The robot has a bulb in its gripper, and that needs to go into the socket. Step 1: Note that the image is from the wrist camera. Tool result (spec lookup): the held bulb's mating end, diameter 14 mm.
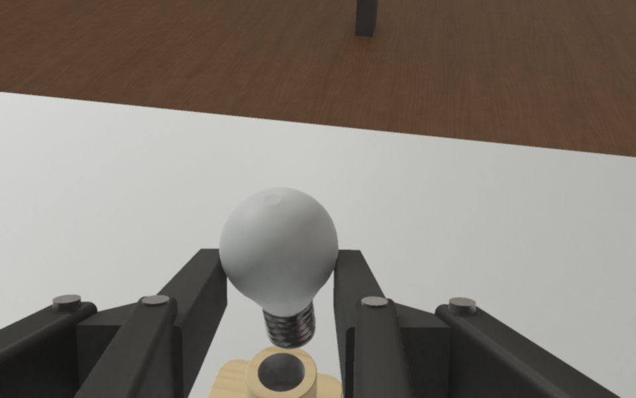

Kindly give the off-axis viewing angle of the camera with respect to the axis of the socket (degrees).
38
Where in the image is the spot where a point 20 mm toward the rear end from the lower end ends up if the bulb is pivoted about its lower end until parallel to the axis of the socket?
[290, 277]
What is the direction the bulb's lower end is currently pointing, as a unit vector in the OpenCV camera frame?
[0.07, 0.79, 0.60]
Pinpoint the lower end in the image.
[291, 330]
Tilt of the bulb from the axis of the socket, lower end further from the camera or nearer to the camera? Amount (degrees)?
1 deg further
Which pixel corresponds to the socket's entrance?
[281, 371]
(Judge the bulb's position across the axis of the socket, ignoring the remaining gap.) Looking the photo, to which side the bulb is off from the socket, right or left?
Right
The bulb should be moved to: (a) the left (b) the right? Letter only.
a
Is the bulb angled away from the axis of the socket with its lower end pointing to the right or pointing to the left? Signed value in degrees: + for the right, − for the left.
5
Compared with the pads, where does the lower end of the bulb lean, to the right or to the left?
right
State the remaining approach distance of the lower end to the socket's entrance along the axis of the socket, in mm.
22.6 mm
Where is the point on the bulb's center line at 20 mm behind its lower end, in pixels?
[283, 278]
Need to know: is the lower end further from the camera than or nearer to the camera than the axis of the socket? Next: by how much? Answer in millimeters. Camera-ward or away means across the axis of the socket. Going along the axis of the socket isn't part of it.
4.1 mm nearer
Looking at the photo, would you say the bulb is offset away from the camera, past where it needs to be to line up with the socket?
No
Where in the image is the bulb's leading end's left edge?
[267, 333]
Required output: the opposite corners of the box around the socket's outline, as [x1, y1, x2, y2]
[257, 352, 305, 391]
